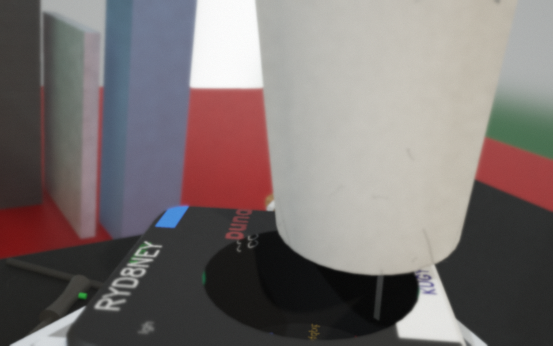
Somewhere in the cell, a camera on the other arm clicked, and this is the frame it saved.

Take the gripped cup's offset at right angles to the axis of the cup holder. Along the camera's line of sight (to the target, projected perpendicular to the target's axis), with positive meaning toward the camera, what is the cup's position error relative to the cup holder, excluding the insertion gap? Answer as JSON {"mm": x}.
{"mm": -14.9}

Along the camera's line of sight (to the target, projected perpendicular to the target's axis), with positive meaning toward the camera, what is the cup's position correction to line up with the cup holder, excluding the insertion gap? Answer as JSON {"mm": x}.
{"mm": 14.9}

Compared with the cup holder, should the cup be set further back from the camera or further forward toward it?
Further forward

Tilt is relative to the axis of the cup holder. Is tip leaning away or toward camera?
away

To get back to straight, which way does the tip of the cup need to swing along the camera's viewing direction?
Toward the camera

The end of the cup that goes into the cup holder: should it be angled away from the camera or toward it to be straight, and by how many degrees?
Toward the camera, 7°

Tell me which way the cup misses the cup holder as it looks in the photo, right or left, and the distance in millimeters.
Right, 9.8 millimeters
